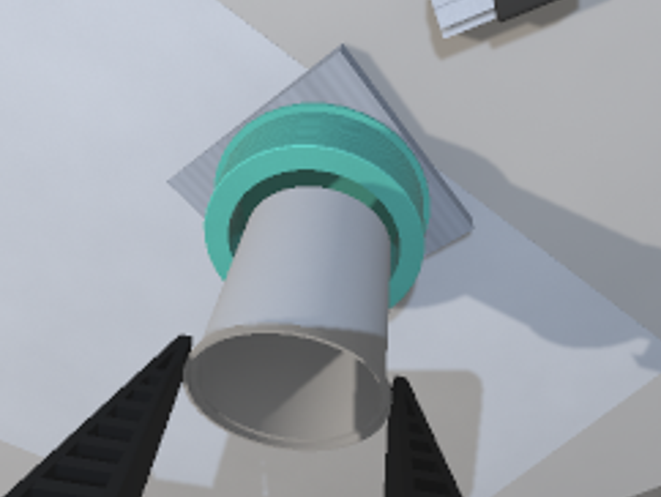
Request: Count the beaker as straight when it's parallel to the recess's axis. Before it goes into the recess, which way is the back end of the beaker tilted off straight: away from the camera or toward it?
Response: The back end is tilted 8° away from the camera.
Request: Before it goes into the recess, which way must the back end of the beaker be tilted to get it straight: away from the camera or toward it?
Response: The back end must be tilted 8° toward the camera.
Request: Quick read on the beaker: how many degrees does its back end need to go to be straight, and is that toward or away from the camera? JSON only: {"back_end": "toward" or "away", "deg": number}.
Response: {"back_end": "toward", "deg": 8}
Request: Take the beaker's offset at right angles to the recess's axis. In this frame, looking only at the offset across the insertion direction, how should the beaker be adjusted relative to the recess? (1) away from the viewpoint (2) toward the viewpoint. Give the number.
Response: 1
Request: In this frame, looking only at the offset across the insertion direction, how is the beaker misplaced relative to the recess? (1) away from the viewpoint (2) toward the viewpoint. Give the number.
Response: 2
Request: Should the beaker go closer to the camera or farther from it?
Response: Farther
